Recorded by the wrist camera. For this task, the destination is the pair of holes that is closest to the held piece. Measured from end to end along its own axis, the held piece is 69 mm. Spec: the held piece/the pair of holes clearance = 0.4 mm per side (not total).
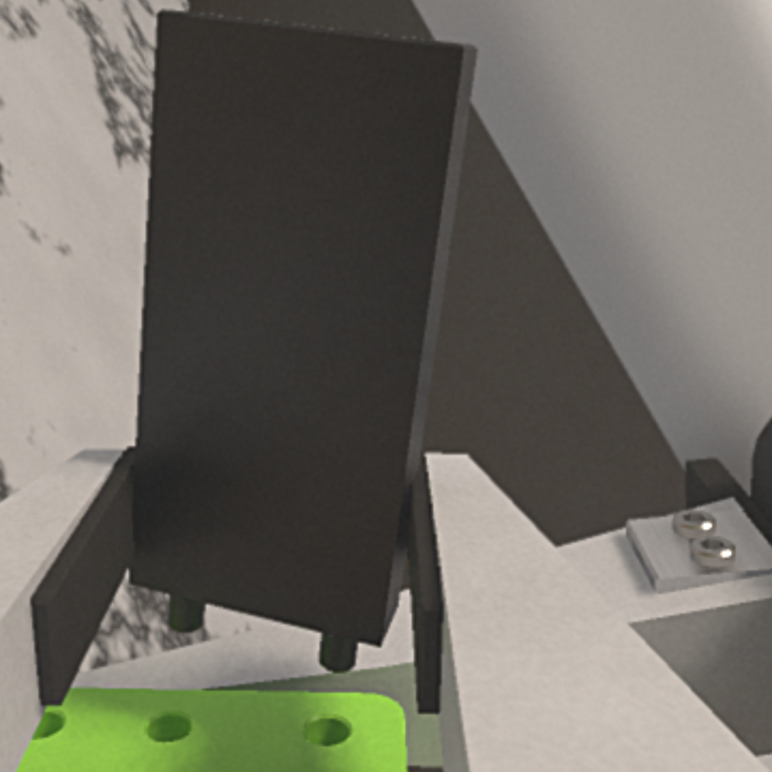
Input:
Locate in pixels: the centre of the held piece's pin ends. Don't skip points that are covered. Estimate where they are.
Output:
(259, 645)

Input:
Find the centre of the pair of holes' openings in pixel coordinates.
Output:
(247, 727)

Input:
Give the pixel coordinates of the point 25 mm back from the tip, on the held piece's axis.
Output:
(278, 449)

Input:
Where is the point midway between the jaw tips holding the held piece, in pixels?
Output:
(276, 489)

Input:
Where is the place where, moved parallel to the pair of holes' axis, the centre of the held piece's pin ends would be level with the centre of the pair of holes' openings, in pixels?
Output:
(261, 720)

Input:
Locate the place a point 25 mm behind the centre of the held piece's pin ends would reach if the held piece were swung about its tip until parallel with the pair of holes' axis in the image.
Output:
(255, 445)

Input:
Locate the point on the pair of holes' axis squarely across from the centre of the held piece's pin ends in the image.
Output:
(246, 652)

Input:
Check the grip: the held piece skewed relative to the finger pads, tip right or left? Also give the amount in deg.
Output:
6° left

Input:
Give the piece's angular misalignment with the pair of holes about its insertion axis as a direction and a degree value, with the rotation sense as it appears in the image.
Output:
clockwise 13 deg

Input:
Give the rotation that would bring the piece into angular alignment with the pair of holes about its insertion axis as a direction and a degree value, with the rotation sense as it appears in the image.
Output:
anticlockwise 13 deg

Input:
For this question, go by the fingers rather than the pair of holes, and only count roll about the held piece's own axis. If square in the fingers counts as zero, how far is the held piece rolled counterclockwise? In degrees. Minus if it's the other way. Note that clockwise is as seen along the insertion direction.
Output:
-13

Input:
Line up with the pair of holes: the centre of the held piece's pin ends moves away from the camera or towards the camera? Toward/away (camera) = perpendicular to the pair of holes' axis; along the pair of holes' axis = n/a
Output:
towards

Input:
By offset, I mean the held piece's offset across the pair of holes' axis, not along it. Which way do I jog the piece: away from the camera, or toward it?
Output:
toward

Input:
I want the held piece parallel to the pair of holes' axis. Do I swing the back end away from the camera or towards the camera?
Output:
away
